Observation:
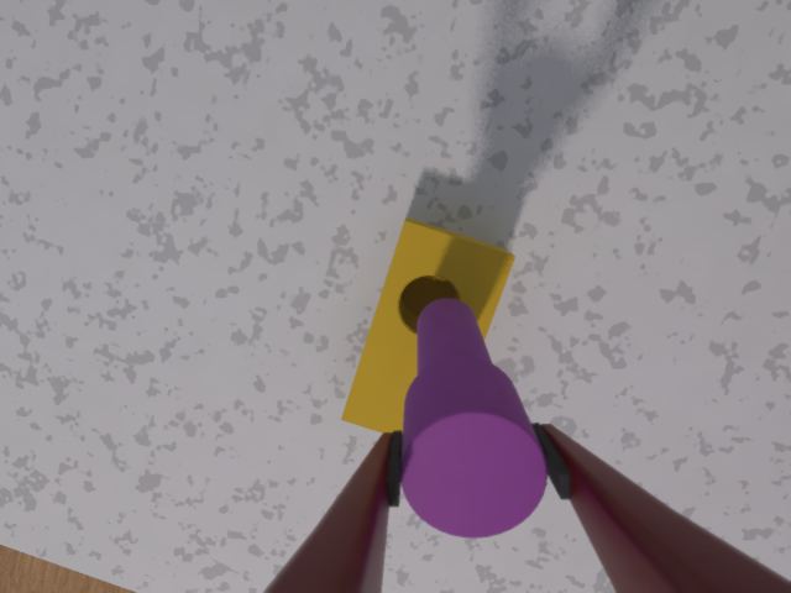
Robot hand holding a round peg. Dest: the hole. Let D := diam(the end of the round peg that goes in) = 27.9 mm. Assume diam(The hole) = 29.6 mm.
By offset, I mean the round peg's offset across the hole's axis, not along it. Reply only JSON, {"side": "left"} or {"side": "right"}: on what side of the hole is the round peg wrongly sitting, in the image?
{"side": "right"}

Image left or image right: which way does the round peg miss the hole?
Image right

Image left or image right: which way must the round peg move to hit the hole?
Image left

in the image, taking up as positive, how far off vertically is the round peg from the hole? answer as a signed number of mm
-8 mm

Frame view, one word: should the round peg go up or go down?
up

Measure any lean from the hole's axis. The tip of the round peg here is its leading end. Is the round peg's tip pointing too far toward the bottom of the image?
No
